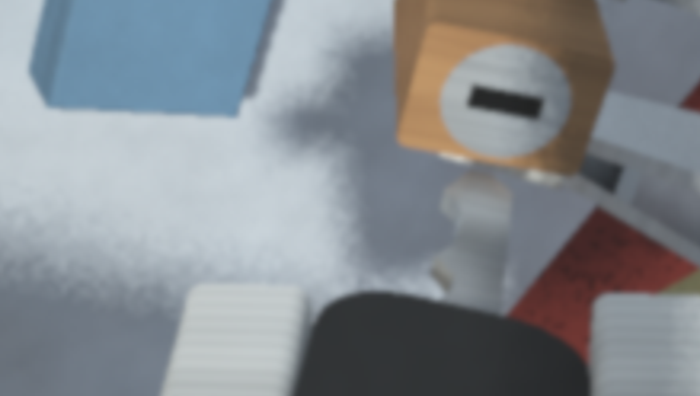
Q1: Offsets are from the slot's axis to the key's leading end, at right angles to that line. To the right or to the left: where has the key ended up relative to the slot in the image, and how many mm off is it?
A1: To the left, 4 mm
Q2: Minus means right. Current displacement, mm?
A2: 4 mm
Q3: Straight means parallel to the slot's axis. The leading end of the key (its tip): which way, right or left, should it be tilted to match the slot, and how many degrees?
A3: Left, 7°
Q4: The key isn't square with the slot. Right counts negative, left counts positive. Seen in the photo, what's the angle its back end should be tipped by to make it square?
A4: -7°
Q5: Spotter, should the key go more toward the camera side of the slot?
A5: Yes
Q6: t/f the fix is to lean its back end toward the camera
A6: false
